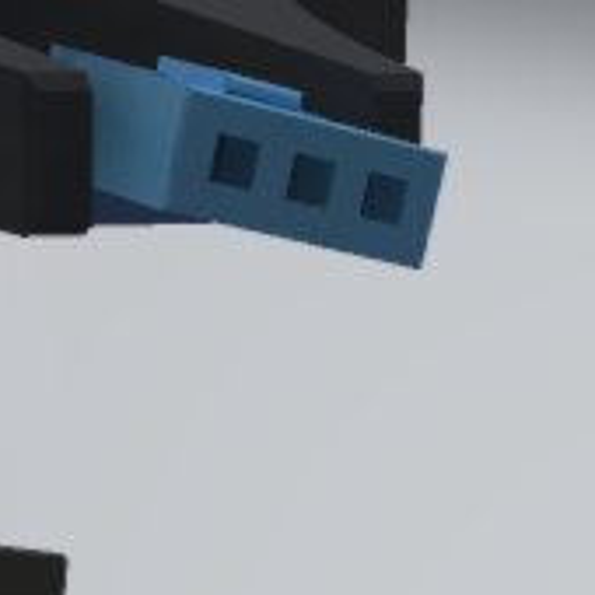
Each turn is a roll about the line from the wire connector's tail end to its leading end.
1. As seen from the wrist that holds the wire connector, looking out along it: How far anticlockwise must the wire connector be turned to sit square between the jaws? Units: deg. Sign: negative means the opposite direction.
-13
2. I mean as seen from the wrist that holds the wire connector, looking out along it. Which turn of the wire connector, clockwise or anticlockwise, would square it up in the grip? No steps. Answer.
Clockwise
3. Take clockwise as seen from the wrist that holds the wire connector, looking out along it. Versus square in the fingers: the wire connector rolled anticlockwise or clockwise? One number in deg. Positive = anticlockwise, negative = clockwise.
13
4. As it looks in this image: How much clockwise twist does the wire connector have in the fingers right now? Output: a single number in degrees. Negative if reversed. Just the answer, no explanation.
13
